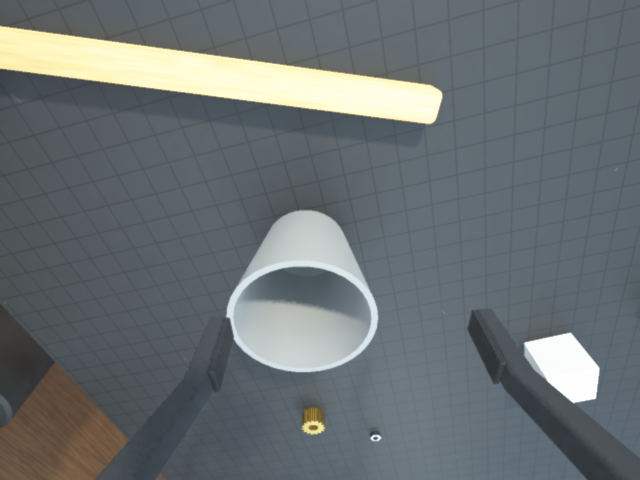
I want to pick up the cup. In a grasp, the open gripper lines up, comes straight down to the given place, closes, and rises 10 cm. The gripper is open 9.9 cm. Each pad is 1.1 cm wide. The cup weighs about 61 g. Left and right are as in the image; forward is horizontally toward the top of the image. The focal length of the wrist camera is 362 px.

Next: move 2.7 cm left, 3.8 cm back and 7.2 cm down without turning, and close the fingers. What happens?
It's held firmly, and lifts cleanly.

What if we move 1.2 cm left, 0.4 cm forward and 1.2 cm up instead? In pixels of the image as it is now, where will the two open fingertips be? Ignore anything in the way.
(192, 341) and (450, 333)

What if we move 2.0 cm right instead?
(279, 326) and (516, 319)

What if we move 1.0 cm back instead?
(236, 344) and (464, 337)

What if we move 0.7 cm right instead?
(249, 326) and (486, 319)

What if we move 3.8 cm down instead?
(247, 271) and (442, 264)

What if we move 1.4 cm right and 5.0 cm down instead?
(276, 259) and (461, 253)

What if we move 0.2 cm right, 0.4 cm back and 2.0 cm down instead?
(245, 301) and (456, 295)

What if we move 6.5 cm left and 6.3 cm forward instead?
(10, 187) and (312, 176)
